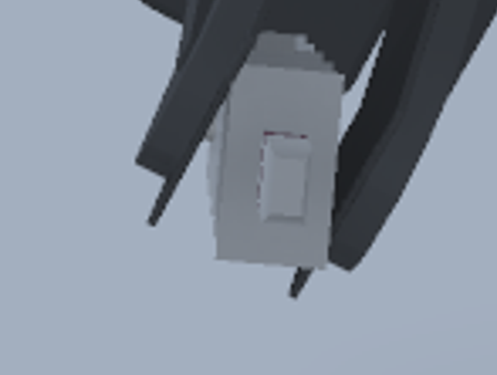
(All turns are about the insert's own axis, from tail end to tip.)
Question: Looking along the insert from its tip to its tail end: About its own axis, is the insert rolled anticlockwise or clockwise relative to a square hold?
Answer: Anticlockwise
